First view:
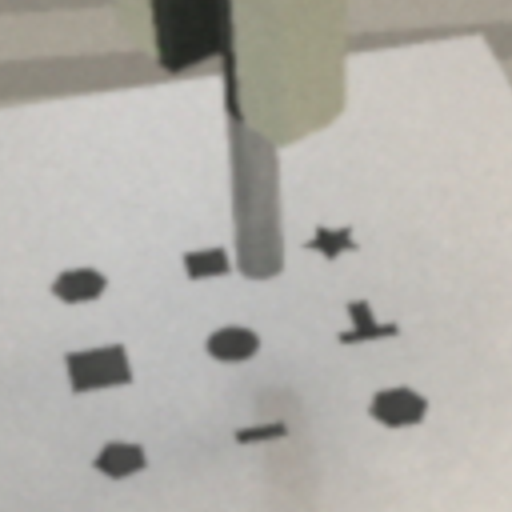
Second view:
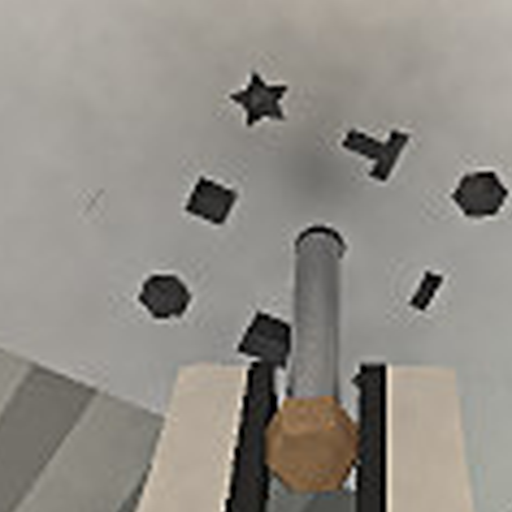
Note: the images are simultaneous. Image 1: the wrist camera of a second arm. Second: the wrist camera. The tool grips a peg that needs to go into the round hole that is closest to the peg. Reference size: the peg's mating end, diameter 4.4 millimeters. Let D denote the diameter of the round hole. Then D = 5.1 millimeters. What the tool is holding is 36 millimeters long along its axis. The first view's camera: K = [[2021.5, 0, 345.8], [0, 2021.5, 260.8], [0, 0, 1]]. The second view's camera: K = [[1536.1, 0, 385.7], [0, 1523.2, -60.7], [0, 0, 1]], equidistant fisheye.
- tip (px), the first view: x=260, y=264
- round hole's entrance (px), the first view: x=232, y=344
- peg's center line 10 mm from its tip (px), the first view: x=254, y=178
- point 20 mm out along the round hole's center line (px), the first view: x=220, y=172
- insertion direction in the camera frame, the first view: [0.02, 0.77, 0.63]
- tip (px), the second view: x=319, y=251
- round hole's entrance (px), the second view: x=319, y=247
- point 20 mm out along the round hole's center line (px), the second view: x=313, y=344
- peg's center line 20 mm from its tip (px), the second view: x=314, y=358
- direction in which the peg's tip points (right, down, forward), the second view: [-0.02, -0.28, 0.96]
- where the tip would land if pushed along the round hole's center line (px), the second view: x=321, y=217
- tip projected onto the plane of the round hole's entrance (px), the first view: x=263, y=328

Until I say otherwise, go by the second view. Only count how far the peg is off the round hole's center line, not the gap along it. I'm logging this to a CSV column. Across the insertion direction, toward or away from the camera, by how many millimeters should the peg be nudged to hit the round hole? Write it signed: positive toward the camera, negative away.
-4

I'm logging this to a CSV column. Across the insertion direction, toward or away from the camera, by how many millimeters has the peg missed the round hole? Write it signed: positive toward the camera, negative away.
4

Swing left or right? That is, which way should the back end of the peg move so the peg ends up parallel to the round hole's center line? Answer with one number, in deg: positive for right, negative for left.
-1

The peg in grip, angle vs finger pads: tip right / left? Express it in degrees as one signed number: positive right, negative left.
-1

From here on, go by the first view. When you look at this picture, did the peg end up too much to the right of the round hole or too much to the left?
right
